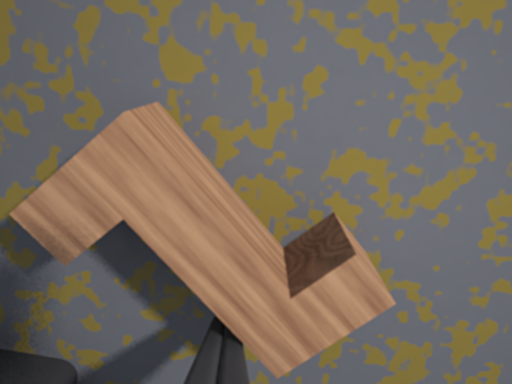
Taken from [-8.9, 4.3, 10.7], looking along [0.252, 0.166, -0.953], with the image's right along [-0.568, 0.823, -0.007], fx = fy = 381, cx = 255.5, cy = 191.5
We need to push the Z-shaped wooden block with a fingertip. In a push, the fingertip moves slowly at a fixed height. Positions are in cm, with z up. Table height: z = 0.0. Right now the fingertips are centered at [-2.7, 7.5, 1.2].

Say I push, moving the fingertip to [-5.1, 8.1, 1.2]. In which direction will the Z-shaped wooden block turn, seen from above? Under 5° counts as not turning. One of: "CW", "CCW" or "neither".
CCW

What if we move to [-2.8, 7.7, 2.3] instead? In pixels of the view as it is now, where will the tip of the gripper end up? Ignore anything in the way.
[233, 347]
